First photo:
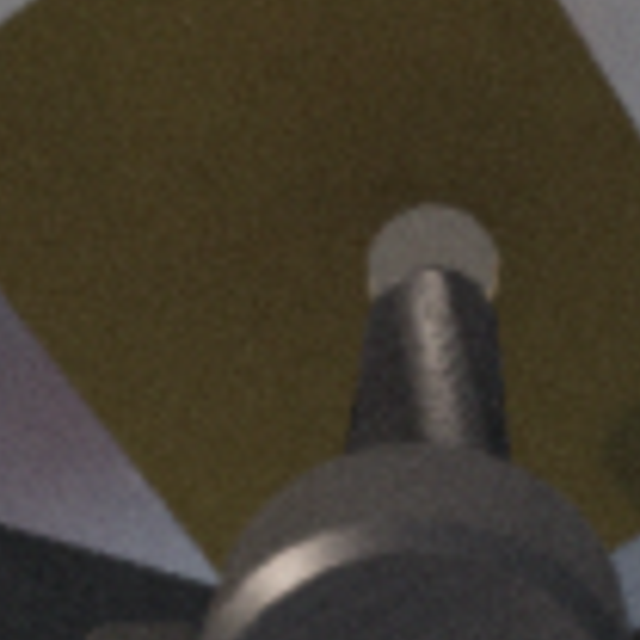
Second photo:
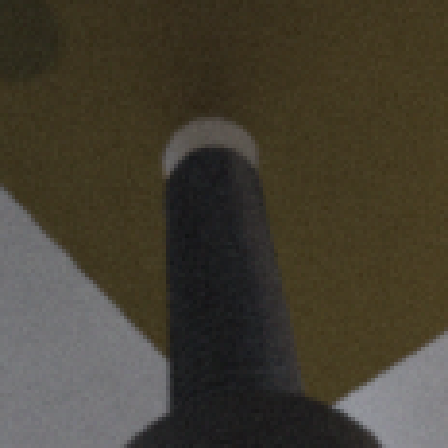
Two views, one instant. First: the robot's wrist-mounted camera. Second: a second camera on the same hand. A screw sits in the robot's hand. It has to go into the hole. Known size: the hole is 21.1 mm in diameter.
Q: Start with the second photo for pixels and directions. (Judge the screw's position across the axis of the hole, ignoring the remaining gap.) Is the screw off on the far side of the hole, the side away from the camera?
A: No
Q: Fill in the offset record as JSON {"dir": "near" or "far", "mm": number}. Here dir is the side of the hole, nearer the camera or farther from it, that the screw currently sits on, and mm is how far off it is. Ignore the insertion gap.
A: {"dir": "near", "mm": 3.2}
